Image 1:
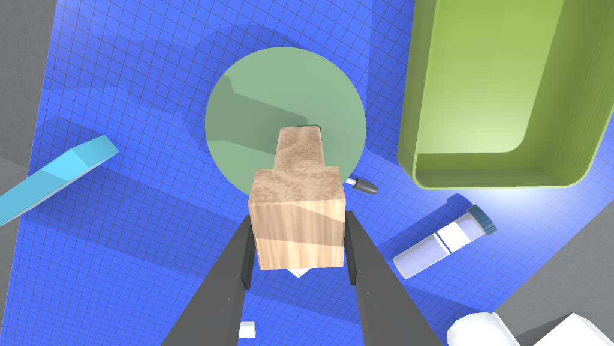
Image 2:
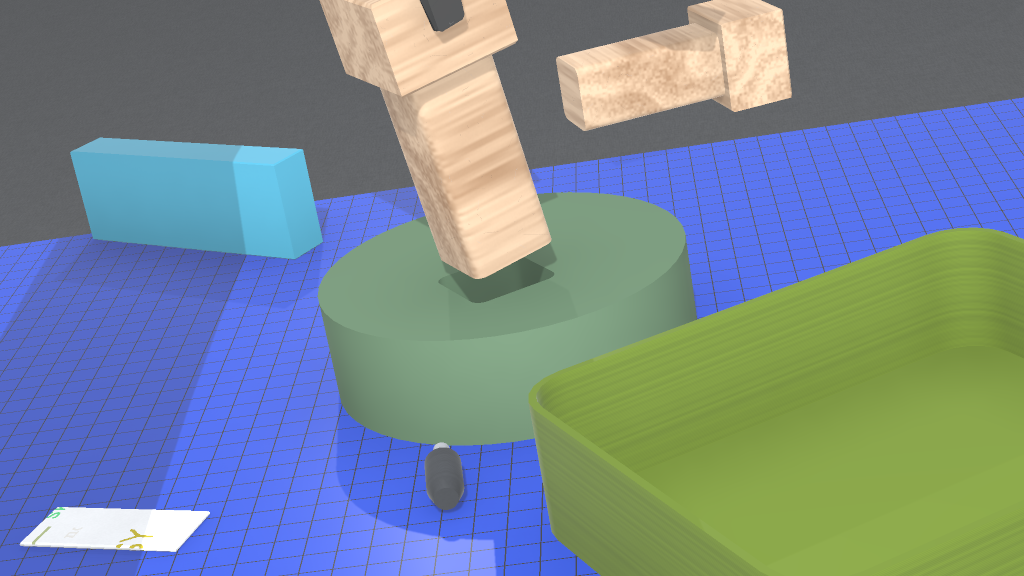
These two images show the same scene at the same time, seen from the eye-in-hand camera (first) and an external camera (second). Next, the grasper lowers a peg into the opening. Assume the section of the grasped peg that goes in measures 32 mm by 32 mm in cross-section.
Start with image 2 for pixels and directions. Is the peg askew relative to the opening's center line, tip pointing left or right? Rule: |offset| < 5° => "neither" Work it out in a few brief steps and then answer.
Tip at [495, 249]
50 mm back along its center line: [452, 121]
If it were straight, that would be at [471, 114]
The difference has a component of 20.0 px left
At about 2.94 px/mm, that's 20.0 / 2.94 = 6.8 mm
Its rear end leans asin(6.8 / 50) = 8° that way, so its tip points right
Final answer: right

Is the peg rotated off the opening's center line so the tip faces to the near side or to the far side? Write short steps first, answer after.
If it were straight, the peg would be seen about 69° from end-on
It's seen about 66° from end-on
Its rear end leans 69 - 66 = 3° to the near side, so its tip points to the far side
Final answer: far side

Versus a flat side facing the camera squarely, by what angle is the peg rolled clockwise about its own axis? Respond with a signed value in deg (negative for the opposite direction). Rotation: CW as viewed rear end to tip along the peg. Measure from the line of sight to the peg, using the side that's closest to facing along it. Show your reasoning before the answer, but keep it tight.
Across its tip, its midline runs from [457, 269] to [533, 229]
Square to the camera, that would run from [452, 263] to [538, 234]
So it's rolled about 21° counterclockwise
Final answer: -21

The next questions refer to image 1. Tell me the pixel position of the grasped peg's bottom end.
[300, 145]

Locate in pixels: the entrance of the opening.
[302, 144]

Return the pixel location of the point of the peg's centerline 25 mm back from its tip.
[300, 160]

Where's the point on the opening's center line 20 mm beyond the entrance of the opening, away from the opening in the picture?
[301, 151]

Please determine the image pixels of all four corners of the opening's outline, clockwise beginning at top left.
[281, 126], [321, 124], [322, 161], [284, 163]

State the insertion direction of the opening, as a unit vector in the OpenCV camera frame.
[-0.01, -0.39, 0.92]

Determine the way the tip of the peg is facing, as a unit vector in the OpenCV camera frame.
[-0.01, -0.52, 0.85]

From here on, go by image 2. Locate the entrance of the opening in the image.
[495, 277]

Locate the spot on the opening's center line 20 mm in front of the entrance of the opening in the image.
[486, 225]

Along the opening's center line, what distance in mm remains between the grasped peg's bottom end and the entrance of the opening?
9.9 mm

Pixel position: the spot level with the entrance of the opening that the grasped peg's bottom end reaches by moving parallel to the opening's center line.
[500, 274]

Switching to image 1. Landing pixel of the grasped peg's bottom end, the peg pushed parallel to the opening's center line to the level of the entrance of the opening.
[300, 141]
